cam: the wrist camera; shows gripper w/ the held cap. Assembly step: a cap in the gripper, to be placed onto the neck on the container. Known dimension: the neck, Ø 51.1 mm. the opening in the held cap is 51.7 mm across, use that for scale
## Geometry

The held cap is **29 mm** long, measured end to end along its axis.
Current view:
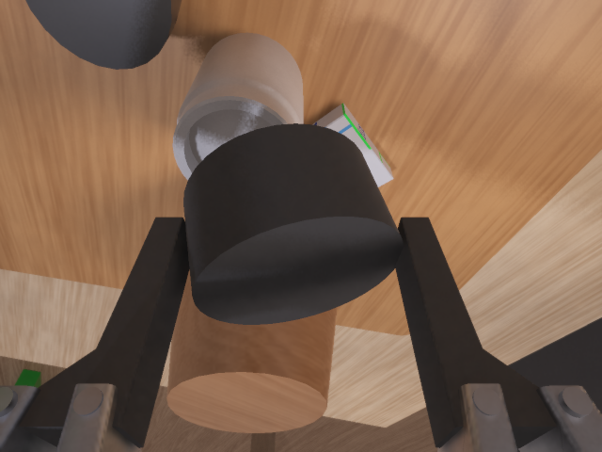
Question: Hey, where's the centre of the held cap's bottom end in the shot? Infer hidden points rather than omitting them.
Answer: [278, 196]
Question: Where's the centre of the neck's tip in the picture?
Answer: [237, 158]
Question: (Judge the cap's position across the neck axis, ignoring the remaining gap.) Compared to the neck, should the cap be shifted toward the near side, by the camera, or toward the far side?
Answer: Toward the far side, 17 mm.
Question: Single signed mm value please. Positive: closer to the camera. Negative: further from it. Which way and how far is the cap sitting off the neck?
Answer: 17
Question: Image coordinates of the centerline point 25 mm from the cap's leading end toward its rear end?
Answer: [298, 269]
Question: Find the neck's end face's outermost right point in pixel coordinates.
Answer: [296, 168]
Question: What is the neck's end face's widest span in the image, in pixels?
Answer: 124 px
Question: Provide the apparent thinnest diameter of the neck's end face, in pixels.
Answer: 102 px
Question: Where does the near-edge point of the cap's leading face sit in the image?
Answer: [300, 122]
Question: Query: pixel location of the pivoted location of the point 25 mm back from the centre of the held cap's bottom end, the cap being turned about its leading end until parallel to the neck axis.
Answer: [274, 259]
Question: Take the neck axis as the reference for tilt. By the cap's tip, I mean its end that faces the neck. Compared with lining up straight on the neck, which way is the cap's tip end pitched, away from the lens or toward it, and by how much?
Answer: Toward the lens, 9°
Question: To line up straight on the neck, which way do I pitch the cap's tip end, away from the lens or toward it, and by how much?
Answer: Away from the lens, 9°
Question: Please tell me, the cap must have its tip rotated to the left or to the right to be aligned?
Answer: To the right.
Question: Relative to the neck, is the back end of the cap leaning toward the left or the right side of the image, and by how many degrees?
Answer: Toward the right side, 16 degrees
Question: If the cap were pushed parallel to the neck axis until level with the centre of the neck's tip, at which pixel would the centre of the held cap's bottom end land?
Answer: [283, 127]
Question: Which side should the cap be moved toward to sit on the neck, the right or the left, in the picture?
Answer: left
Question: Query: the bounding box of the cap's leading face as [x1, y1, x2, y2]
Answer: [183, 122, 366, 247]
